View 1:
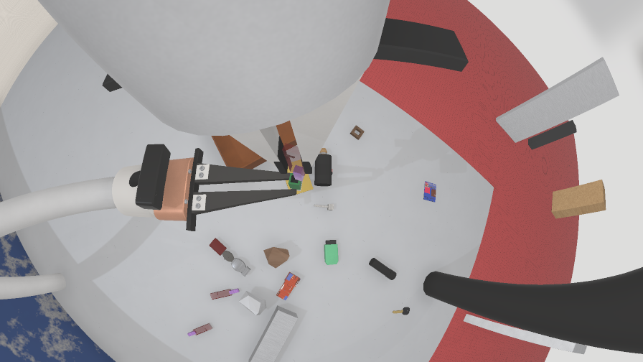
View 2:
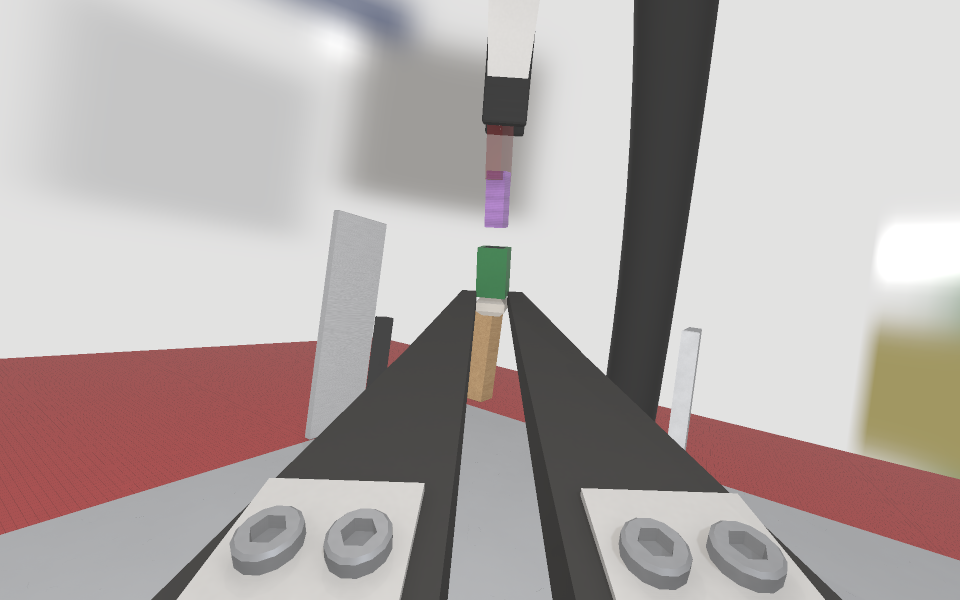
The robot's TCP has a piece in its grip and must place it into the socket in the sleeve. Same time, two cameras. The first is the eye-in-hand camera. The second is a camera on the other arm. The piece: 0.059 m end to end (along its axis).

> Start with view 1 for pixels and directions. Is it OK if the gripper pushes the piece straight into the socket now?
No. Twist the piece 9° counterclockwise, as seen from its tail end. Move the piece 5.0 mm left and 1.5 mm away from the camera. Then guide it straight in.

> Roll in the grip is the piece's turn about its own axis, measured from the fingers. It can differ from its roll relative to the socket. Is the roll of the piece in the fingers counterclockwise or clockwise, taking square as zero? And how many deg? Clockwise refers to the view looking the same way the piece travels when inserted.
Hard to tell from this view: probably between 34° clockwise and 2° clockwise. A closer look or another angle would help.
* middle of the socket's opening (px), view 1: (294, 179)
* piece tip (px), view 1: (299, 177)
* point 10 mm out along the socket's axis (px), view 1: (293, 175)
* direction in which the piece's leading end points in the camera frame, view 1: [-0.01, 0.29, 0.96]
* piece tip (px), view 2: (496, 227)
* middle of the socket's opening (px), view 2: (494, 247)
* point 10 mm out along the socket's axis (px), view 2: (496, 218)
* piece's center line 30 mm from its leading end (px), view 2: (500, 138)
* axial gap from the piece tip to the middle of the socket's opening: 6.7 mm
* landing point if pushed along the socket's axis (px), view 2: (495, 246)
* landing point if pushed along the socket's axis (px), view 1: (300, 179)

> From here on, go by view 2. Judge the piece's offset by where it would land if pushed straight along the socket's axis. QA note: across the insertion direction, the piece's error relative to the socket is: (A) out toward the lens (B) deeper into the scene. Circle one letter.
B

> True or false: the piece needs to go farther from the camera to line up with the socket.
False
